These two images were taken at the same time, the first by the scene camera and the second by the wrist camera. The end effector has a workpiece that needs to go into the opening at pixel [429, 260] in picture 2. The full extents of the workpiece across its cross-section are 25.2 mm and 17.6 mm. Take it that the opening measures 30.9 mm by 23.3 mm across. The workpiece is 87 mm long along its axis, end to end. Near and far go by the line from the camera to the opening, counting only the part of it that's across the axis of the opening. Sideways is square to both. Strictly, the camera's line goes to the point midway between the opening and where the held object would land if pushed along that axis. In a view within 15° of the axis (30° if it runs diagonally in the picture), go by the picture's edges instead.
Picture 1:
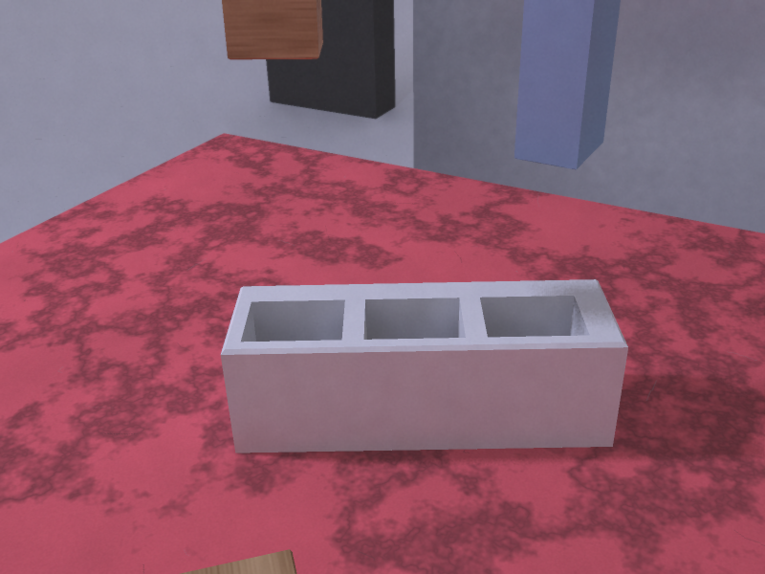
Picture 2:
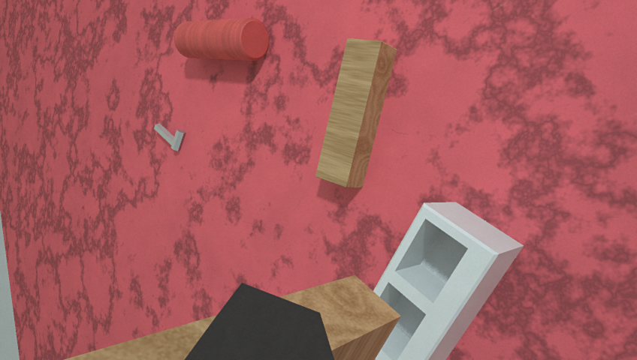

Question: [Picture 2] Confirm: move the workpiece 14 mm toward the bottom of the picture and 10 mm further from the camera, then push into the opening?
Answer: No. That move goes the wrong way. Move the workpiece 14 mm toward the top of the picture and 10 mm further from the camera. Then push it straight in.
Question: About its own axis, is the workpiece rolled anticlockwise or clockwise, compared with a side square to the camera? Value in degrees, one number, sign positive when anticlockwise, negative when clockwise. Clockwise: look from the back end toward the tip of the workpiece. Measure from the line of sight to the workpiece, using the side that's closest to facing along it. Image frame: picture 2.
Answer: 28
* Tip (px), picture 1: (277, 52)
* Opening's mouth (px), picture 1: (294, 320)
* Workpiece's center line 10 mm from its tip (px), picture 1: (274, 15)
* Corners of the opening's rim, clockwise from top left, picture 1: (251, 301), (345, 299), (341, 339), (240, 341)
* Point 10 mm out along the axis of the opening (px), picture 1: (292, 292)
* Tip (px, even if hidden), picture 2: (359, 327)
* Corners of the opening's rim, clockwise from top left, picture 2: (425, 218), (468, 248), (433, 303), (394, 271)
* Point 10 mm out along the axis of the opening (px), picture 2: (419, 263)
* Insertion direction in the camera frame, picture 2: [0.64, 0.03, 0.77]
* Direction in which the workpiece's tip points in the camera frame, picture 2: [0.63, 0.01, 0.77]
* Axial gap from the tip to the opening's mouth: 80 mm
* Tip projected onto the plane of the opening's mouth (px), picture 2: (462, 284)
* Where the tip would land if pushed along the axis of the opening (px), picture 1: (298, 291)
